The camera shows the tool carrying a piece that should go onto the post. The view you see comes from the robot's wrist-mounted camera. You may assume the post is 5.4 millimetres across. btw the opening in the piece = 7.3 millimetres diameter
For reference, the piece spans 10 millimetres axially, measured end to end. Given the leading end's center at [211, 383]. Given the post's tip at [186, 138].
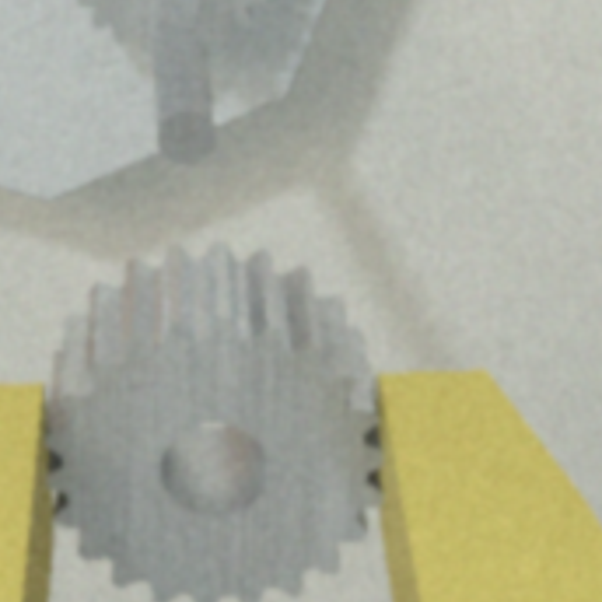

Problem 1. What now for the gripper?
It's lined up and straight, so guide it straight on.
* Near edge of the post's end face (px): [184, 111]
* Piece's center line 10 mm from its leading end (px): [214, 466]
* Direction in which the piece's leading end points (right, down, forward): [0.04, -0.30, 0.95]
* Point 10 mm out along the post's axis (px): [191, 189]
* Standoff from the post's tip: 40 mm
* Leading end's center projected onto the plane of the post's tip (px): [189, 138]
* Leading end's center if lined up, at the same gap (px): [208, 384]
